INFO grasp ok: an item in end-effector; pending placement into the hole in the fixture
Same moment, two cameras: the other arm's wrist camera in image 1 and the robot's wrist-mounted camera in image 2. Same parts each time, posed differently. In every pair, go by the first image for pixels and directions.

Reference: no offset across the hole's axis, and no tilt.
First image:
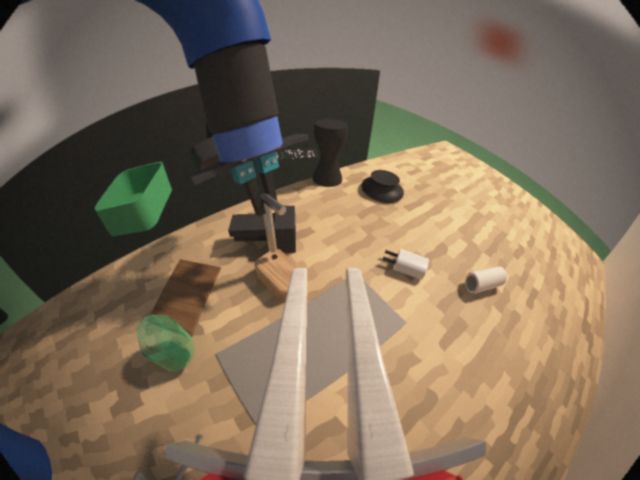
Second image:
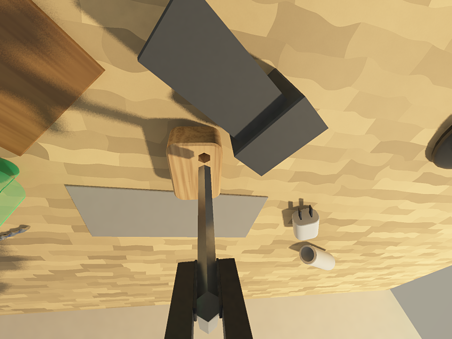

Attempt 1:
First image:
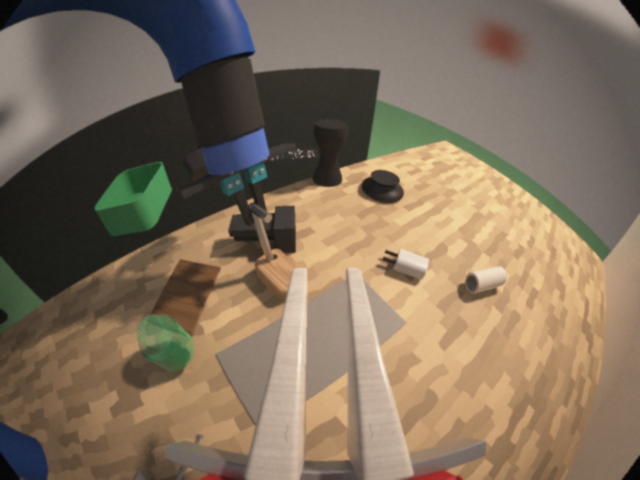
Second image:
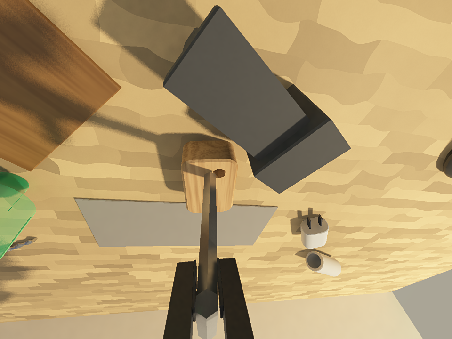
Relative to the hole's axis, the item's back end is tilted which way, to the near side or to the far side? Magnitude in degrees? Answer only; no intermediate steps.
4° to the far side

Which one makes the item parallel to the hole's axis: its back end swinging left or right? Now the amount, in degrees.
6° right

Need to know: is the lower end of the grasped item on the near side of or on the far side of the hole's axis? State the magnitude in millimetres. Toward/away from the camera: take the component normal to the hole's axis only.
3.4 mm to the near side

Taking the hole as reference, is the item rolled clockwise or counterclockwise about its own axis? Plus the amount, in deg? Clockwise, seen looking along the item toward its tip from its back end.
0°

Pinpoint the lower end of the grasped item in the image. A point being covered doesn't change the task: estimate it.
(270,258)

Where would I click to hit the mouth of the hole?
(274,256)

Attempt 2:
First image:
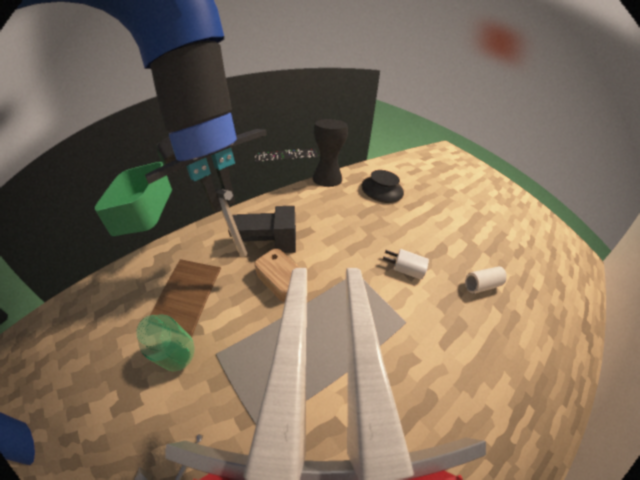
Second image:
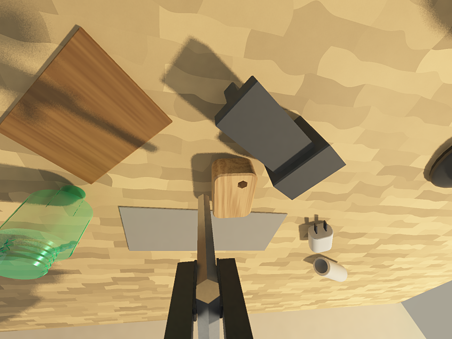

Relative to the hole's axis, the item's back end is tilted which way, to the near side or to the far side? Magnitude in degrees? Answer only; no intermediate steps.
19° to the far side

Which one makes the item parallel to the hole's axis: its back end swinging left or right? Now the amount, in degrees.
8° right

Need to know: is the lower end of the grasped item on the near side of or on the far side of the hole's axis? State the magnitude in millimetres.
6.6 mm to the near side

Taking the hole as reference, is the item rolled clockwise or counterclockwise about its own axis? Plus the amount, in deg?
0°

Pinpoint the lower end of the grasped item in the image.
(243,255)

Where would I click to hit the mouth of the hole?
(274,256)

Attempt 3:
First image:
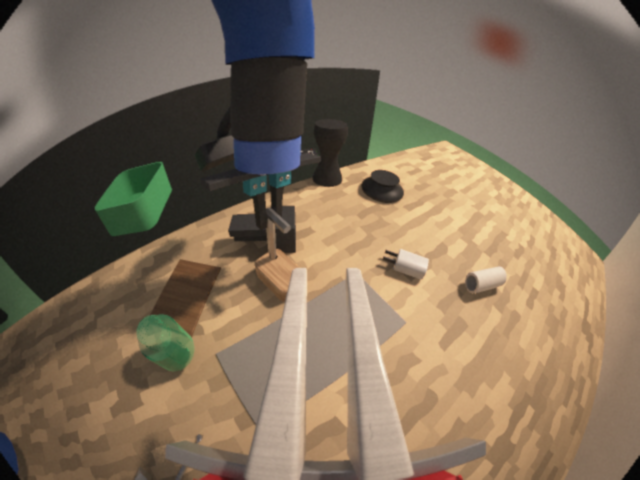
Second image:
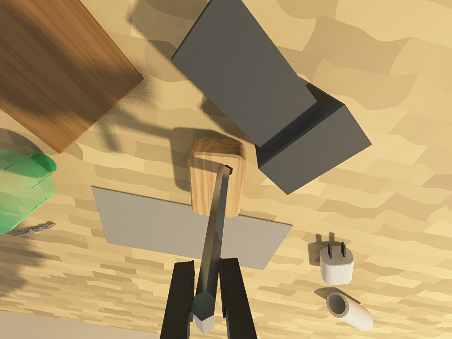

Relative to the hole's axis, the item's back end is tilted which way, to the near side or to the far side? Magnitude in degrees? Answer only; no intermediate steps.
7° to the near side

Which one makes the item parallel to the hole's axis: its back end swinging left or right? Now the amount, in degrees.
3° left

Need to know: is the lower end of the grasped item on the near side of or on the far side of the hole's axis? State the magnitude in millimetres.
0.4 mm to the near side

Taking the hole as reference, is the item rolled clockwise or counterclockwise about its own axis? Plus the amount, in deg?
0°

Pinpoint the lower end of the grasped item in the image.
(272,257)

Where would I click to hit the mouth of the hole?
(274,256)

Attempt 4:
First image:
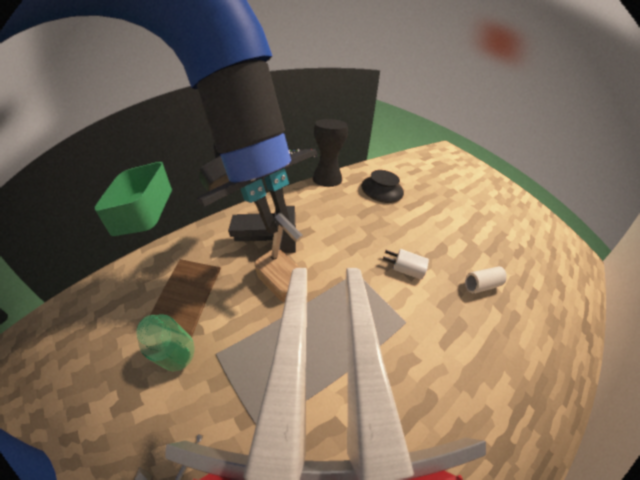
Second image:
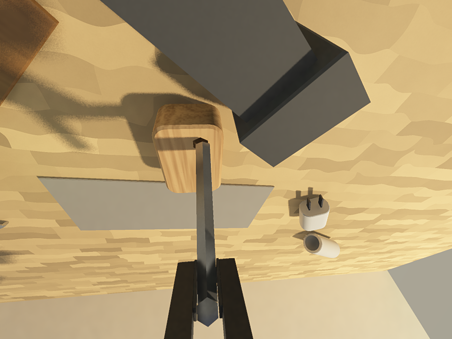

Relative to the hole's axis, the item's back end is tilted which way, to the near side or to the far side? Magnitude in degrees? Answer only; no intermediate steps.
15° to the near side

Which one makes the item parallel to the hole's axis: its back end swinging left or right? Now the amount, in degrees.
8° left

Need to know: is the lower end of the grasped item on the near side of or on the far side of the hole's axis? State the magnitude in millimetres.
0.8 mm to the far side

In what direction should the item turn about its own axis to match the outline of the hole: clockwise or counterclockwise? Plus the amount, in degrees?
3° clockwise

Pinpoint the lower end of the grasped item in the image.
(274,255)

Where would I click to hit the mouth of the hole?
(274,256)

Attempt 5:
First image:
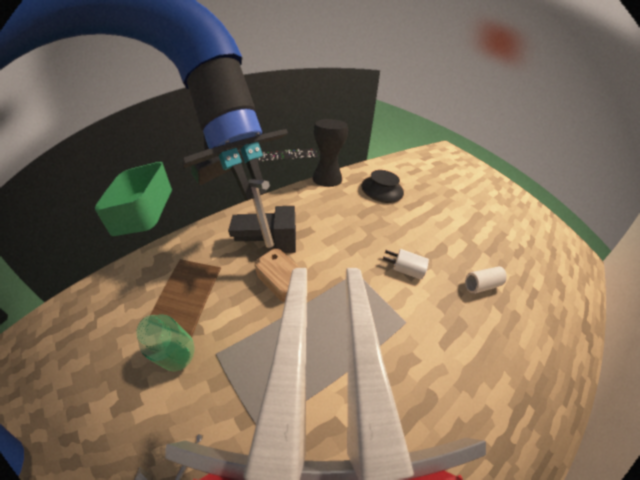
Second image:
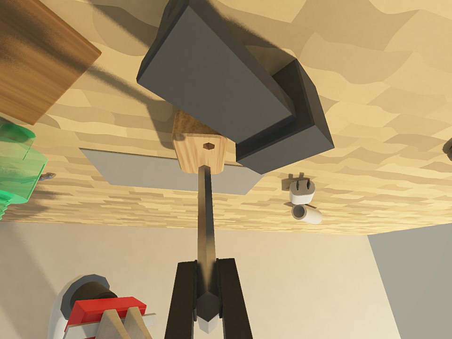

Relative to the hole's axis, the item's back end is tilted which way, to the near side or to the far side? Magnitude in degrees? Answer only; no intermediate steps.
20° to the far side

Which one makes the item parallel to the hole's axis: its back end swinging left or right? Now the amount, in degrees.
6° right

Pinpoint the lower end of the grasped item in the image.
(270,246)

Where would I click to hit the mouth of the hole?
(274,256)
